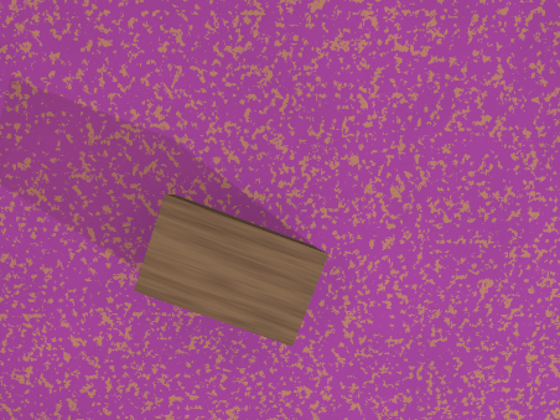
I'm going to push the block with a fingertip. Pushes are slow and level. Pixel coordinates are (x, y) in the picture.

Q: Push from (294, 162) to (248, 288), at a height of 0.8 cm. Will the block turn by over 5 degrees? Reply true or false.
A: true

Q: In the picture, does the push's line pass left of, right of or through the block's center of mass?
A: Right of it

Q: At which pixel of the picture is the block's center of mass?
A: (231, 266)

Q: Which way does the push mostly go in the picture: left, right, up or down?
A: down
